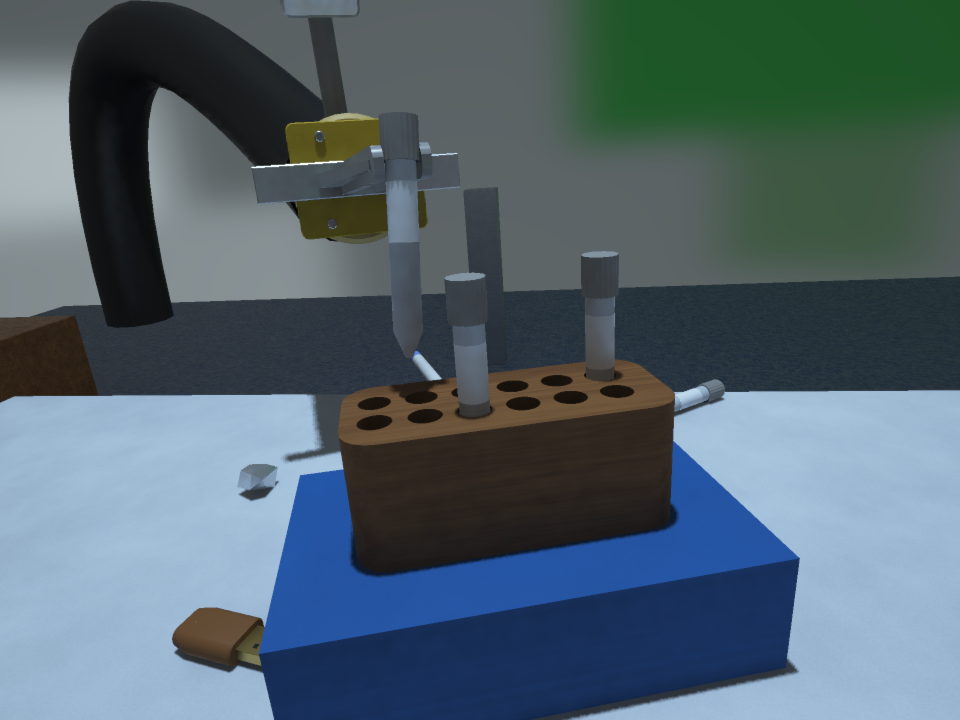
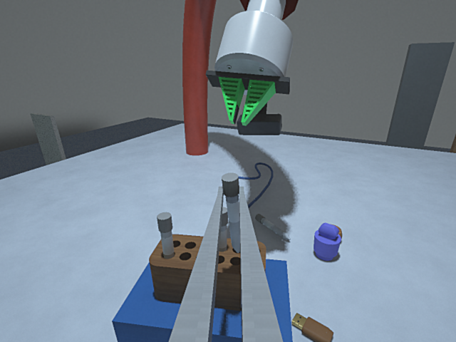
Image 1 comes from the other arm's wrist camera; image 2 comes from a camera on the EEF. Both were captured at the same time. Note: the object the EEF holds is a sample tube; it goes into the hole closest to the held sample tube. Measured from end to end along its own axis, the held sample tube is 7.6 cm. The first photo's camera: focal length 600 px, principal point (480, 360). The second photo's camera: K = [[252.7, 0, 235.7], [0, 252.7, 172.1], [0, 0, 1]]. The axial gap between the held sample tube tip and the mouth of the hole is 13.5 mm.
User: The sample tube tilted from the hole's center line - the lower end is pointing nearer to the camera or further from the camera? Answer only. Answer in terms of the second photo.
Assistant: Further
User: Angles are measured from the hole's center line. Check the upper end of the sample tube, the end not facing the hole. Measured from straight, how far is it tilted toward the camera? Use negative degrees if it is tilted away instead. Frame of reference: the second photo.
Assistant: 8°
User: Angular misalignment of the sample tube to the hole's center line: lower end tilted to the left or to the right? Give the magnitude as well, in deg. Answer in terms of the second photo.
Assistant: Right, 5°
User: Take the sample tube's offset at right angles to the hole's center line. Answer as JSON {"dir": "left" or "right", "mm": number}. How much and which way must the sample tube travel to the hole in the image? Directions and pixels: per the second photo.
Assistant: {"dir": "left", "mm": 2.0}
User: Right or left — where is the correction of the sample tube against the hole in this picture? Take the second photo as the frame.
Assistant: Left
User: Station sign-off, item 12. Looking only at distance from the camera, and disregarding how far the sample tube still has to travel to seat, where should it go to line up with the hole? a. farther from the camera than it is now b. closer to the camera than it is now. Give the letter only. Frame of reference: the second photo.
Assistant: a
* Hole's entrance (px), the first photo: (421, 397)
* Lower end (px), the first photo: (409, 357)
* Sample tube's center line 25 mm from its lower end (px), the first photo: (405, 282)
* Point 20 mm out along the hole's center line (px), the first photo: (415, 340)
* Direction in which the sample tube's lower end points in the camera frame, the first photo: [0.02, 0.98, 0.18]
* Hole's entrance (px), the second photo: (236, 261)
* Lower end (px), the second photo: (238, 251)
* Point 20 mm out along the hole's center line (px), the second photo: (236, 243)
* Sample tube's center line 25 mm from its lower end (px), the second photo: (235, 230)
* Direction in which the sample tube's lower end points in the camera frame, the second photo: [0.08, 0.86, 0.50]
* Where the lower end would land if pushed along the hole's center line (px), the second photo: (238, 264)
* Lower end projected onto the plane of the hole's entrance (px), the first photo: (413, 394)
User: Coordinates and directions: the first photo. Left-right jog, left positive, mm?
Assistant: -2.5 mm
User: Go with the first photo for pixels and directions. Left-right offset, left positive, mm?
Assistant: 2.5 mm
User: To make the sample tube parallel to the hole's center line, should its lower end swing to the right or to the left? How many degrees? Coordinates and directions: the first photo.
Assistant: Right, 4°
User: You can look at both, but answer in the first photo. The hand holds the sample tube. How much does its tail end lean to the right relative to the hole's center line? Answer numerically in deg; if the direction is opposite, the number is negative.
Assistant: 4
